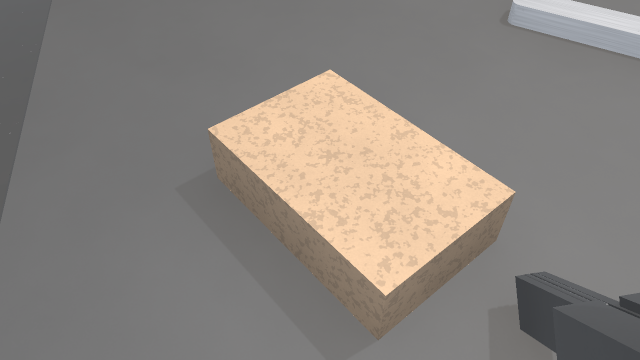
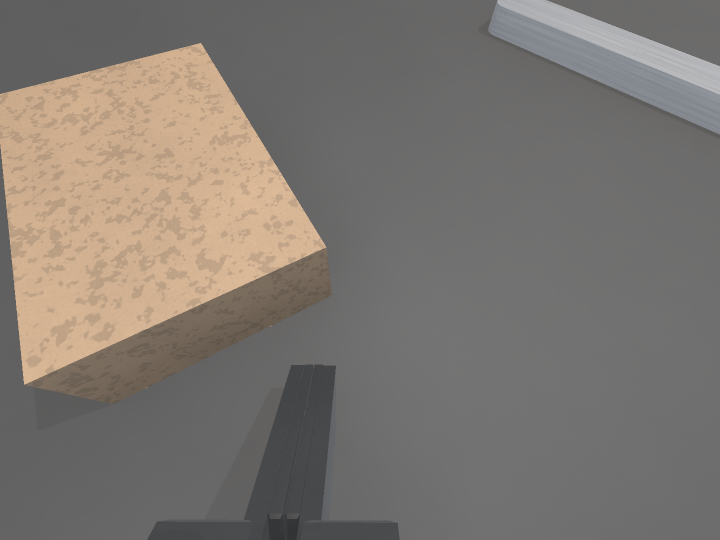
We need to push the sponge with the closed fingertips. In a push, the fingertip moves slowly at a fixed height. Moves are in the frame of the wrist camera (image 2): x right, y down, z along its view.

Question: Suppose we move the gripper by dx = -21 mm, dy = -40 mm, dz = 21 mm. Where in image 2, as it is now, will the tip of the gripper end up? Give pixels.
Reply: (261, 251)

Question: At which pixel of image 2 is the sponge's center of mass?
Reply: (164, 195)

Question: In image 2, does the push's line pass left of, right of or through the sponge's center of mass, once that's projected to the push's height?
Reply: Right of it

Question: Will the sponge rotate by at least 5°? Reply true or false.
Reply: true
